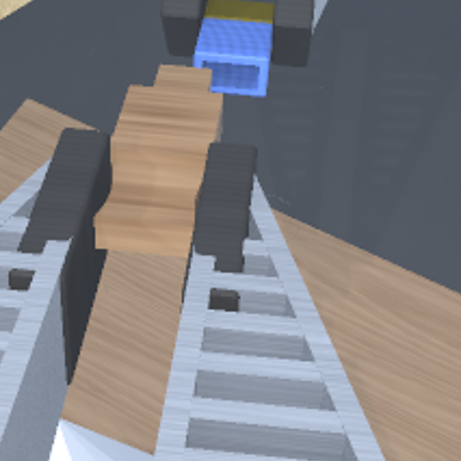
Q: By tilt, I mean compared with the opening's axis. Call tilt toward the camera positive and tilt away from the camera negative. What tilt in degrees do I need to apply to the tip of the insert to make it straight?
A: -2°

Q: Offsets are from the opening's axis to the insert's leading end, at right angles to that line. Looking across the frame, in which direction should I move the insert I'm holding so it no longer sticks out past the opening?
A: To the right.

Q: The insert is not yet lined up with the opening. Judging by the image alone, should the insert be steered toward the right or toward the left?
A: Toward the right

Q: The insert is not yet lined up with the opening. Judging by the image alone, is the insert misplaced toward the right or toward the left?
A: Toward the left
